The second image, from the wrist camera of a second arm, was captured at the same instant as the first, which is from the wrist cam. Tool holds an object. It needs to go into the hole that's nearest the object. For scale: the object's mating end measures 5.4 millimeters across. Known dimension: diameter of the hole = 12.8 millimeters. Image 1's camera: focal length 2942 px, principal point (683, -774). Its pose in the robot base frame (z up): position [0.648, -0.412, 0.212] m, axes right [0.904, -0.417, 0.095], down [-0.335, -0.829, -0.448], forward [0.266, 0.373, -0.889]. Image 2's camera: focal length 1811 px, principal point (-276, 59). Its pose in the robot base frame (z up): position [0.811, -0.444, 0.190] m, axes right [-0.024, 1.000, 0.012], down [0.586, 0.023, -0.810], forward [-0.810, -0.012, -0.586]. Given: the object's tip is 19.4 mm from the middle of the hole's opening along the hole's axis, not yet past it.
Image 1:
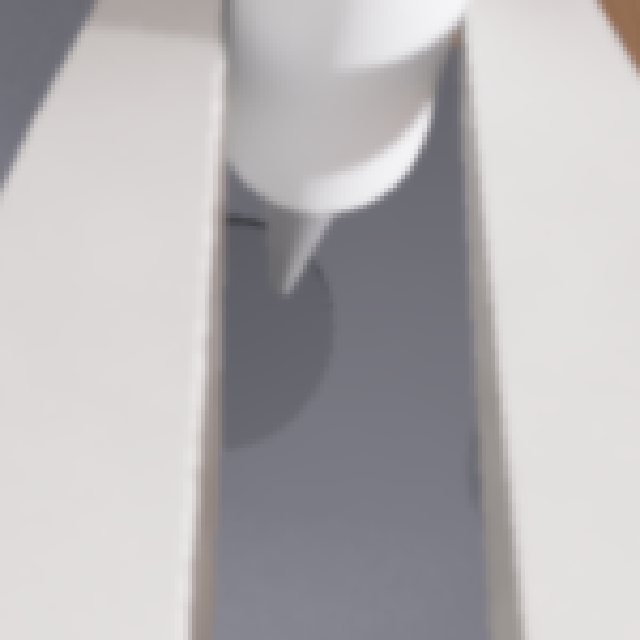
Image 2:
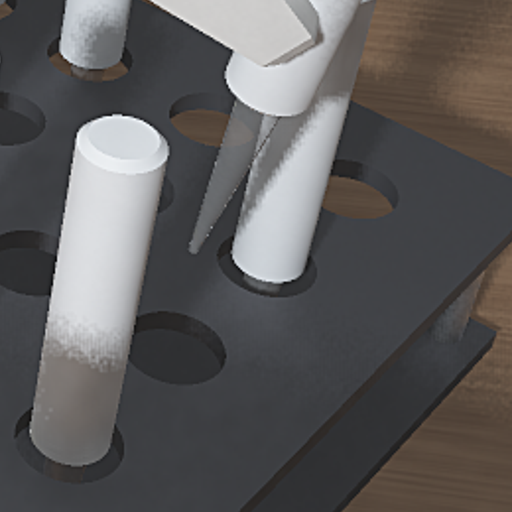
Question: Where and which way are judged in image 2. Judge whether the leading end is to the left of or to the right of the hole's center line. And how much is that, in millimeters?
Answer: Left, 0.2 mm
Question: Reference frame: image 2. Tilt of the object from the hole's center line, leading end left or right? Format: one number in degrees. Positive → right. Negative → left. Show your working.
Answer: Leading end at (193, 249)
20 mm back along its center line: (247, 132)
If it were straight, that would be at (222, 113)
The difference has a component of 27.8 px right
At about 9.48 px/mm, that's 27.8 / 9.48 = 2.9 mm
Its rear end leans asin(2.9 / 20) = 8° that way, so its leading end points left
Answer: -8
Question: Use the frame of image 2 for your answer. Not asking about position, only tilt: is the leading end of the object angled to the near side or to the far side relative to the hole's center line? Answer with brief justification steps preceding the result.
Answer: If it were straight, the object would be seen about 50° from end-on
It's seen about 45° from end-on
Its rear end leans 50 - 45 = 5° to the near side, so its leading end points to the far side
Answer: Far side
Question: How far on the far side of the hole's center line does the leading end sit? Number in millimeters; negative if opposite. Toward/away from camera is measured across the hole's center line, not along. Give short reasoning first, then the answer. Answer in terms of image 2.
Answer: Leading end at (193, 249), hole at (173, 347)
Gap along the axis ≈ 19.4 mm
Pushed straight in, it lands at (167, 367)
Its miss has a component of 21.5 px to the near side
Scale that way ≈ 5.58 px/mm
Offset = 21.5 / 5.58 = 3.9 mm
Answer: -3.9
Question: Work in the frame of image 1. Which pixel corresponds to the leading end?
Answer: (280, 285)
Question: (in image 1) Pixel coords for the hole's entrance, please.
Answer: (222, 331)
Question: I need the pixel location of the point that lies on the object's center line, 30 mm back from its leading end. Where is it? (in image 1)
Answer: (325, 86)
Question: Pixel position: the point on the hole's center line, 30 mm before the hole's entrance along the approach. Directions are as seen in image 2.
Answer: (214, 160)
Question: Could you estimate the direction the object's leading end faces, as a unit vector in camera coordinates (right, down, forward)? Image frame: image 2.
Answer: [-0.12, 0.71, 0.69]
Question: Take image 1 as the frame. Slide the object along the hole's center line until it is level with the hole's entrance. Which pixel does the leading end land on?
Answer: (289, 327)
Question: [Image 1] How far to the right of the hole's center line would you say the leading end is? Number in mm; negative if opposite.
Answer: 3.8
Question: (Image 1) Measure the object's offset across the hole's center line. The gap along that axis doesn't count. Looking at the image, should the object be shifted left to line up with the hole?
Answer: Yes
